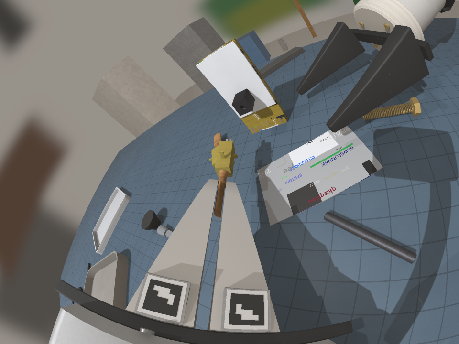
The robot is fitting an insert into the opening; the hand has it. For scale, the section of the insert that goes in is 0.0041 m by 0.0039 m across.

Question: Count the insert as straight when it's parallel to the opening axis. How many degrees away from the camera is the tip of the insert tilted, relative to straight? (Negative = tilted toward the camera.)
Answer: 3°
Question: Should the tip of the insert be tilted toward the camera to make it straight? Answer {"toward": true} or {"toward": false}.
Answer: {"toward": true}
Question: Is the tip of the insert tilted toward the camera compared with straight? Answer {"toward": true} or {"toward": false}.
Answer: {"toward": false}
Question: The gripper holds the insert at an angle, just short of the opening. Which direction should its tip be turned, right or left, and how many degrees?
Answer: Right, 5 degrees
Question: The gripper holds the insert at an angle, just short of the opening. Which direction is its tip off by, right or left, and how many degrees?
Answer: Left, 5 degrees
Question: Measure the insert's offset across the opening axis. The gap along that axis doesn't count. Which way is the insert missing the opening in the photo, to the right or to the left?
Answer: It's missing it to the left.
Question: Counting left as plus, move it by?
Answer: -3.8 mm
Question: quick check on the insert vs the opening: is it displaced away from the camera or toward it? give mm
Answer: away from the camera, 16.1 mm
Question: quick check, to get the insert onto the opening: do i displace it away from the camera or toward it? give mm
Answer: toward the camera, 16.1 mm
